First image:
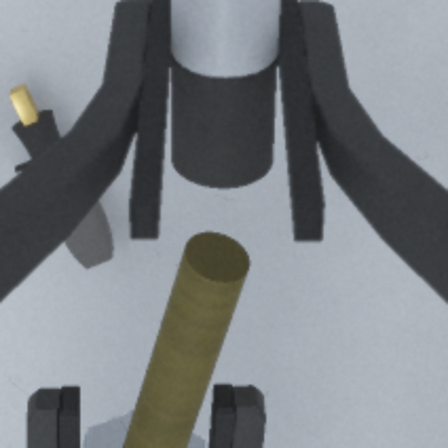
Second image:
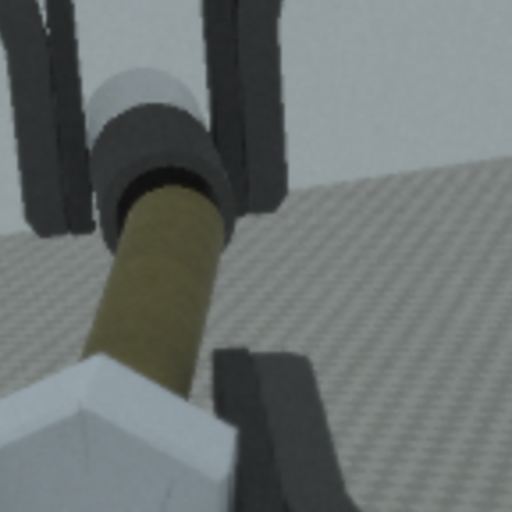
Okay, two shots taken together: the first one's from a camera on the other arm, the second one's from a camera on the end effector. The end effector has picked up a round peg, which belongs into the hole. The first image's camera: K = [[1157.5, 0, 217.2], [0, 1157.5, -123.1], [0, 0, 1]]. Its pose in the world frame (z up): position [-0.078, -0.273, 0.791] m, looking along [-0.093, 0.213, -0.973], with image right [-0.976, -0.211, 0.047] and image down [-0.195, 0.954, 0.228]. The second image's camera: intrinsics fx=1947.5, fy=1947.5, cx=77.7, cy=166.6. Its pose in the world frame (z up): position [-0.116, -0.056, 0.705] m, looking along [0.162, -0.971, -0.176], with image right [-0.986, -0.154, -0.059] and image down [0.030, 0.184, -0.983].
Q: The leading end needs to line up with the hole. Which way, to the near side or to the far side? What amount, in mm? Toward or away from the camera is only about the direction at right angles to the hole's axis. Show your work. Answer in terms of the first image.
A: The first image: leading end at (217, 256), hole at (222, 156)
The second image: leading end at (175, 232), hole at (168, 216)
Let g be the gap along the axis, d the offset away from the first image's camera, and s the offset to the right in the first image
s ≈ -0.3 mm
In the first image it looks 11.0 mm out along the axis: 0.81 g - 0.58 d = 11.0
In the second image it looks 1.3 mm out along the axis: 0.36 g + 0.92 d + 0.16 s = 1.3
Solving: g = 11.4 mm, d = -3.0 mm
So: Far side, 3.0 mm
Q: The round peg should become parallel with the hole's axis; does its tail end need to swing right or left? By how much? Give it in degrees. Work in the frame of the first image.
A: Right, 13°
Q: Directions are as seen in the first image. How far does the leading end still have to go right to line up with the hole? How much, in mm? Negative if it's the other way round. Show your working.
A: Leading end at (217, 256), hole at (222, 156)
Gap along the axis ≈ 11.5 mm
Pushed straight in, it lands at (219, 172)
Its miss has a component of 2.9 px left
Scale that way ≈ 8.97 px/mm
Offset = 2.9 / 8.97 = 0.3 mm
So: +0.3
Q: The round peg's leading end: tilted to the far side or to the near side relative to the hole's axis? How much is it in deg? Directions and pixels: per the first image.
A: Near side, 4°
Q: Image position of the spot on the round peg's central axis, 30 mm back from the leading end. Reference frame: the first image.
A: (159, 433)
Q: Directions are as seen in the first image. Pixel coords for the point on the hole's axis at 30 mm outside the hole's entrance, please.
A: (217, 362)
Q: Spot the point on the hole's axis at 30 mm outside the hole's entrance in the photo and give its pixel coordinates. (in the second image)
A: (211, 365)
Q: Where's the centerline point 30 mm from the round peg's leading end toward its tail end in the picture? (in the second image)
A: (118, 433)
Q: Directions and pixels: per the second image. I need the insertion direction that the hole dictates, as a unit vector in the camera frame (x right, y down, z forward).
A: [-0.06, -0.32, 0.95]
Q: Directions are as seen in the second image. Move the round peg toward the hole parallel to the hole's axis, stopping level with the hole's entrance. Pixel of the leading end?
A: (161, 183)
